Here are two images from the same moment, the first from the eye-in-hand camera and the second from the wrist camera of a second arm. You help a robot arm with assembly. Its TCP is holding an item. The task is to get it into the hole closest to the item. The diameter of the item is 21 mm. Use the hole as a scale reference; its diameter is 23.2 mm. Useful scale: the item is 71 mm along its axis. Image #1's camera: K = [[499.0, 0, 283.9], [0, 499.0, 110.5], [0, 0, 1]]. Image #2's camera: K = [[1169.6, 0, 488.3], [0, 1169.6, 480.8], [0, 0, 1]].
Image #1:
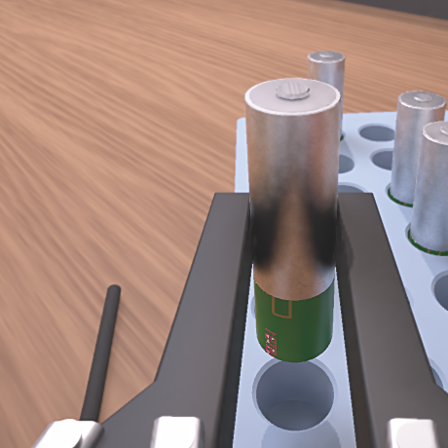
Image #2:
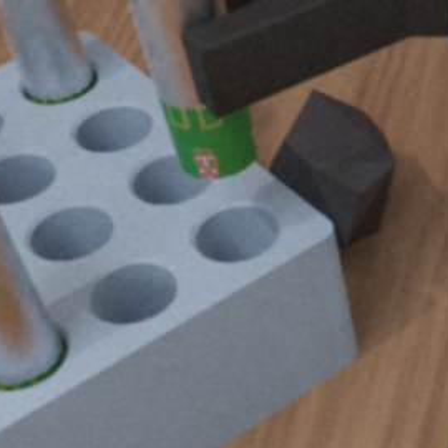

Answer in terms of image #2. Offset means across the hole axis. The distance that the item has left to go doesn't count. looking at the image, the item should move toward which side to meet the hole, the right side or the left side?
the left side
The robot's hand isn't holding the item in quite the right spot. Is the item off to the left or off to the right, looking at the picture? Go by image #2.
It's off to the right.
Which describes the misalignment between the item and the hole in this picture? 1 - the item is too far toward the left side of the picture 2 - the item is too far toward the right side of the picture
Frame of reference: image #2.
2
